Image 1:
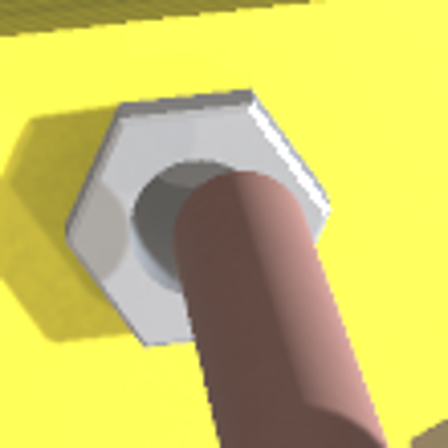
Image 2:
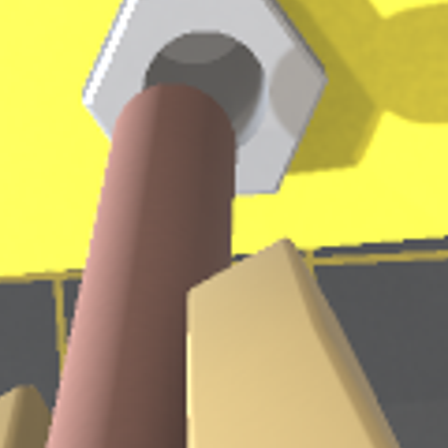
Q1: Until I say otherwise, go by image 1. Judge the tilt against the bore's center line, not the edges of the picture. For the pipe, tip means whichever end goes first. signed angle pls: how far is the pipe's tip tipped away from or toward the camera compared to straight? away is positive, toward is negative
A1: -2°
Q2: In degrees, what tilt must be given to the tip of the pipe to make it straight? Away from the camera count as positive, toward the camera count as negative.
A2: +2°
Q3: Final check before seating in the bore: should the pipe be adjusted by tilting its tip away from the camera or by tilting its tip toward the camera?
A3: It should be adjusted by tilting its tip 2° away from the camera.
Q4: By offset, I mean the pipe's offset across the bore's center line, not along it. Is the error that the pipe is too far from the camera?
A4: No
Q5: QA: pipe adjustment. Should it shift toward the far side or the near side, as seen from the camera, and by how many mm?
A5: Far side, 1.3 mm
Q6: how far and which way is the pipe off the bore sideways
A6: 2.5 mm right
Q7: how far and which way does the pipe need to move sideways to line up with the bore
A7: 2.5 mm left
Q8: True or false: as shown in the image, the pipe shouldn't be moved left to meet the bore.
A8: False
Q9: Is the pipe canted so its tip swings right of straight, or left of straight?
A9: Left
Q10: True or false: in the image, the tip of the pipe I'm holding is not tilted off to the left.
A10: False
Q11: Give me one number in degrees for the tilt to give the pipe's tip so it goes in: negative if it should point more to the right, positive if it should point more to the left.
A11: -4°
